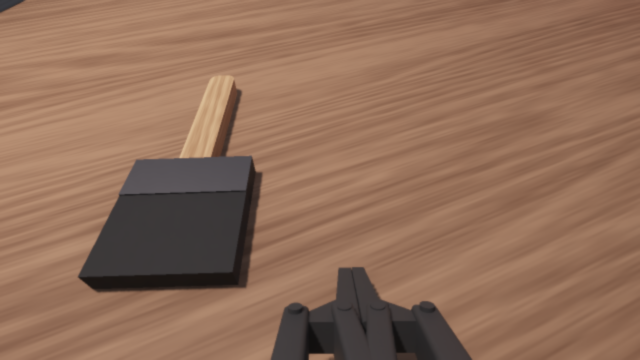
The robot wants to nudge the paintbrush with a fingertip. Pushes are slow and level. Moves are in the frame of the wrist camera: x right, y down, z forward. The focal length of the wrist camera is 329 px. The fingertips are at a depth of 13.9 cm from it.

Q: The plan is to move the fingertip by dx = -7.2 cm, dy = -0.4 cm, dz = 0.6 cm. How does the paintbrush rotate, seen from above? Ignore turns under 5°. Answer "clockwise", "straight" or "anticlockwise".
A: clockwise
